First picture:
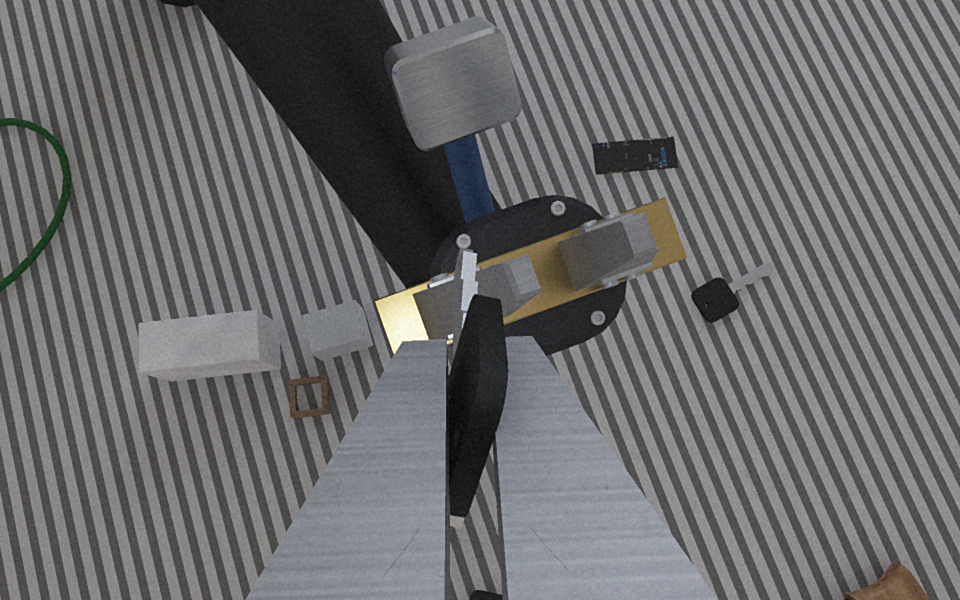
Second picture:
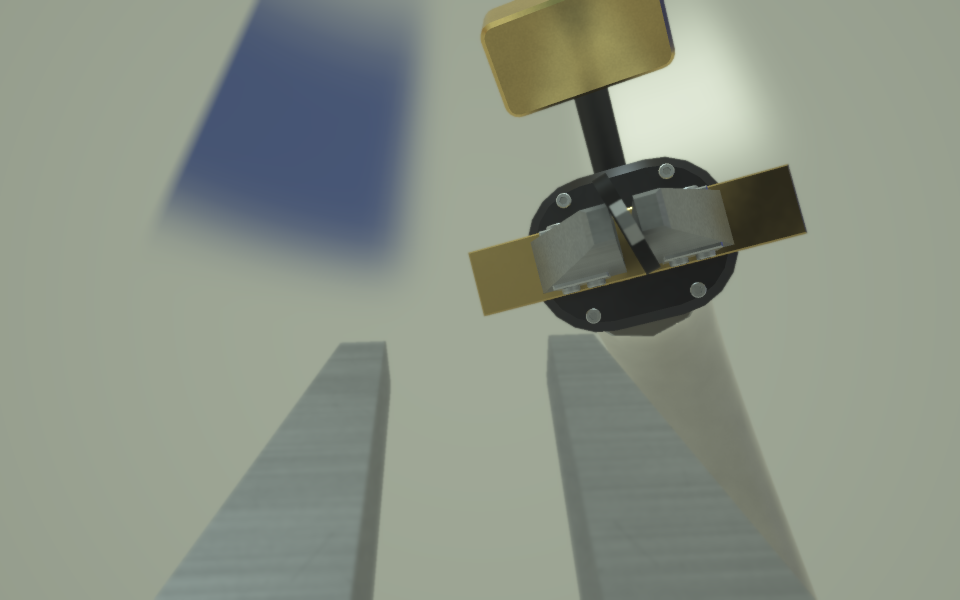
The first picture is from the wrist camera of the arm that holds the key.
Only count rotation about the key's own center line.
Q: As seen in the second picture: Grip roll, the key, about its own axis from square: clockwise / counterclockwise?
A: Counterclockwise
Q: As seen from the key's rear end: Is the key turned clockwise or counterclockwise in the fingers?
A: Clockwise
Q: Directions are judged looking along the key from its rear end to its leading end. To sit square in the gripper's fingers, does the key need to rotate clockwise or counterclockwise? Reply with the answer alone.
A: Counterclockwise
